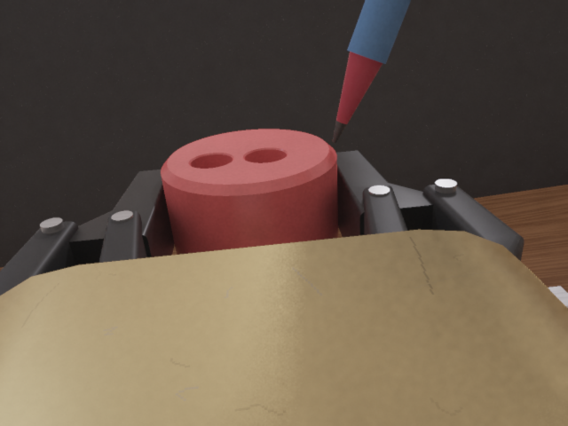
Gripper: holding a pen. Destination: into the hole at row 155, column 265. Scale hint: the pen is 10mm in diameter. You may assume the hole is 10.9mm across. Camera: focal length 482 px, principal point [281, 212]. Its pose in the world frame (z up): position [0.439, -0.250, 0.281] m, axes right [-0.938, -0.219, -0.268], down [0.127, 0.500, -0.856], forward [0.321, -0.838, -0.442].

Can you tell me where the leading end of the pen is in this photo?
[334, 142]
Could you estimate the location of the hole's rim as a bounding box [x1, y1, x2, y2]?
[244, 148, 286, 162]
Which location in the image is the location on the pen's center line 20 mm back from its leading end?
[362, 66]
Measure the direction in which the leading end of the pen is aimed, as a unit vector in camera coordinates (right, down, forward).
[-0.32, 0.88, 0.35]
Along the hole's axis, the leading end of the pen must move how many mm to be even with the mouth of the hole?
1.0 mm
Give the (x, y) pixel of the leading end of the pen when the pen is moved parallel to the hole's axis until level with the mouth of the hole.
[334, 146]
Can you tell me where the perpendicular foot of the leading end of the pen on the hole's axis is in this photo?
[265, 151]
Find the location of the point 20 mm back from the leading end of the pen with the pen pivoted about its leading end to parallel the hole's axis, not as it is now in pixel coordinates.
[332, 63]
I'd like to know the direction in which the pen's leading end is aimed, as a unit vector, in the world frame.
[0.52, 0.22, -0.83]
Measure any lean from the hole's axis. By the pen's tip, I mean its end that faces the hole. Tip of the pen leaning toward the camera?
Yes
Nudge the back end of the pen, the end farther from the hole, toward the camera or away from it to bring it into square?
Toward the camera
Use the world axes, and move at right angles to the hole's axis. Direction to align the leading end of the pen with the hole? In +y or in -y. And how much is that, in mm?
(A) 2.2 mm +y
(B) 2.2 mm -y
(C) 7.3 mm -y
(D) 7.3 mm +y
D
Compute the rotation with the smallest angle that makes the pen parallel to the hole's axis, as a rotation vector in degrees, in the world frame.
[-9, 21, 0]
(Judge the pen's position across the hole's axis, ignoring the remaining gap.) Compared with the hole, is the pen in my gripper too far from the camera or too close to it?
It's too far from the camera.
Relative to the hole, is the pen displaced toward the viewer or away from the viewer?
Away from the viewer
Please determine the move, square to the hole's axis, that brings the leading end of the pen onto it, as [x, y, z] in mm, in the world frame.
[16.4, 7.3, 3.6]
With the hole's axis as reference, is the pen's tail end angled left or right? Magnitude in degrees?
22° right
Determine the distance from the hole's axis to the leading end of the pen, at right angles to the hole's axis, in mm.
18.3
